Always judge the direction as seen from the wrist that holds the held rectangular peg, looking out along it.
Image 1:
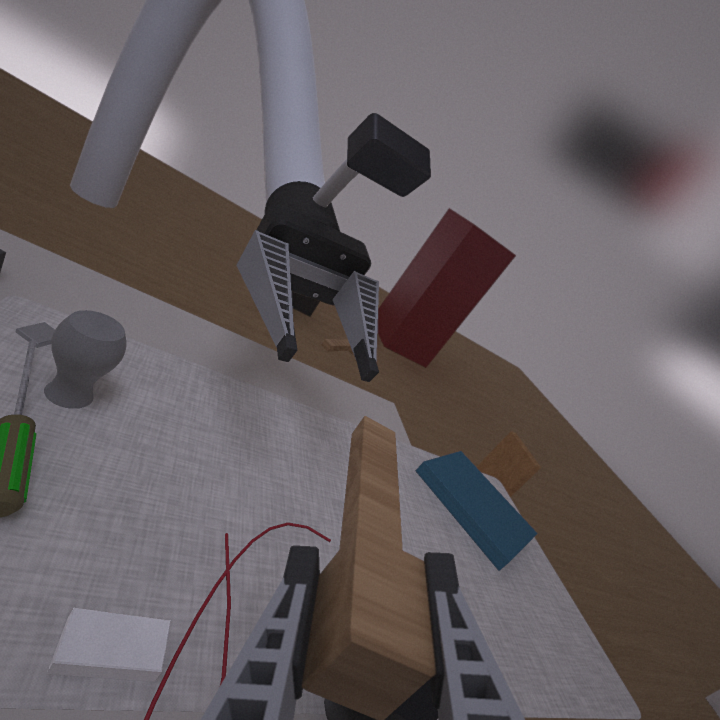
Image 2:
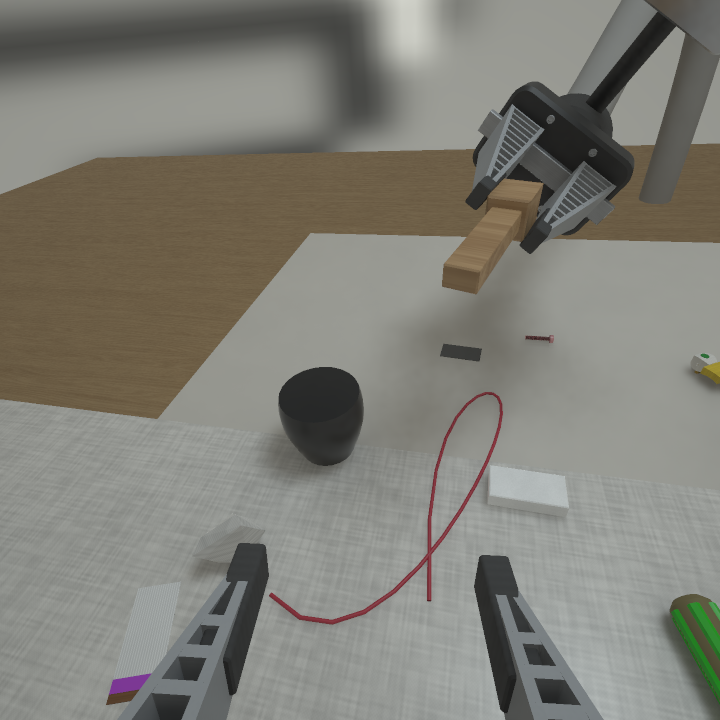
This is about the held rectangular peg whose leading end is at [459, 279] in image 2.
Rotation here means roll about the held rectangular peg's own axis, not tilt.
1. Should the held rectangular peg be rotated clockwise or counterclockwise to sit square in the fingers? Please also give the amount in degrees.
30 degrees counterclockwise

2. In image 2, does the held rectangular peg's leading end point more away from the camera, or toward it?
toward

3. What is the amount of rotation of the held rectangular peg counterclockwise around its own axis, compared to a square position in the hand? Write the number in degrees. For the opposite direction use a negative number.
-30
